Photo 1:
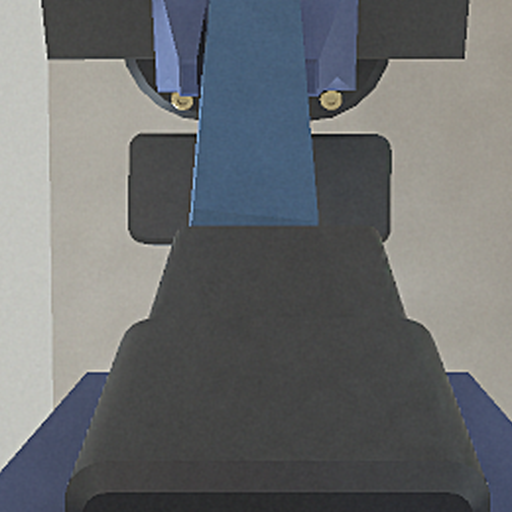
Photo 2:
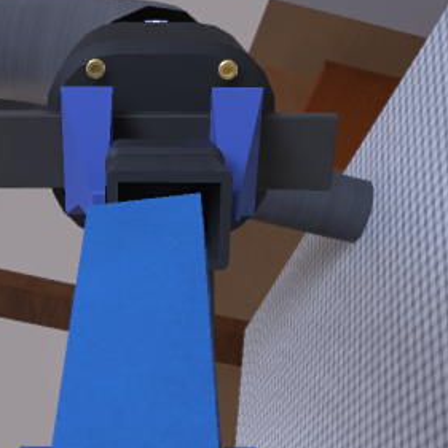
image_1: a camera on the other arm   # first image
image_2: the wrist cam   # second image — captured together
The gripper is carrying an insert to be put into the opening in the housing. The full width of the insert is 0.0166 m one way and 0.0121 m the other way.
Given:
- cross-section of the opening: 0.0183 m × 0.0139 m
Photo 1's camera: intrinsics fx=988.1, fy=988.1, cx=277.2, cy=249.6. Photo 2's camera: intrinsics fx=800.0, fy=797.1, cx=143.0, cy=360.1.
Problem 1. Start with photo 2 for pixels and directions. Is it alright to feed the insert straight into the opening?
Not yet. Swing the insert's rear end 20 deg up in the image, pivoting on its tip. Roll it 8 deg clockwise, as seen from its rear end. Shift the insert 3.7 mm right and 2.1 mm down in the image. Then guide it straight in.
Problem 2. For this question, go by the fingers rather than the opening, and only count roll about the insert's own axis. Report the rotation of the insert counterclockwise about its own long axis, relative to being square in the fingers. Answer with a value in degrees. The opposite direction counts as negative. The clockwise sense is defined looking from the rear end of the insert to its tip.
8
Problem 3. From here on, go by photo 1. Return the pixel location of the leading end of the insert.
(250, 251)
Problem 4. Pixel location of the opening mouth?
(277, 302)
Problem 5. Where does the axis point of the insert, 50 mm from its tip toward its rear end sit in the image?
(251, 71)
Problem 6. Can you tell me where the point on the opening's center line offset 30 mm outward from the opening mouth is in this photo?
(277, 223)
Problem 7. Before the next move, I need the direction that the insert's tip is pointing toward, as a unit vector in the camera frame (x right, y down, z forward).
[0.02, 0.62, -0.78]
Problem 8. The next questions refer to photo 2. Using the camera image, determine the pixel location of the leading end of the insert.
(149, 235)
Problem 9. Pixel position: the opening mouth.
(168, 221)
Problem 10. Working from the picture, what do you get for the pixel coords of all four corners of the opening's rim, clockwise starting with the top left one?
(117, 181), (221, 182), (218, 259), (118, 258)
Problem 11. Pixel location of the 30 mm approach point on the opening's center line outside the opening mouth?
(174, 257)
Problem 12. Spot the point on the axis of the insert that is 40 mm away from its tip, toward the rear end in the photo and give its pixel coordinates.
(143, 420)
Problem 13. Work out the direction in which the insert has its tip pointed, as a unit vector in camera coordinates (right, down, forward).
[0.02, -0.64, 0.77]
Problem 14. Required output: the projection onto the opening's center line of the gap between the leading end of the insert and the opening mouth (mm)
24.0 mm
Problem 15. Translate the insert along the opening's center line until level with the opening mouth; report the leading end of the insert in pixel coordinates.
(148, 209)
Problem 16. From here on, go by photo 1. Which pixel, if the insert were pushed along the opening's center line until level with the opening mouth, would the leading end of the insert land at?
(244, 320)
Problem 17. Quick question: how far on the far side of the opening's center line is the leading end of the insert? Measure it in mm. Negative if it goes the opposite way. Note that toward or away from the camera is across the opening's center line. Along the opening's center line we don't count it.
2.3
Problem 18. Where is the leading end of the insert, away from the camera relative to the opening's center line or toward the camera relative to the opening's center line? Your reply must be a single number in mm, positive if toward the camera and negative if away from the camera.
-2.3
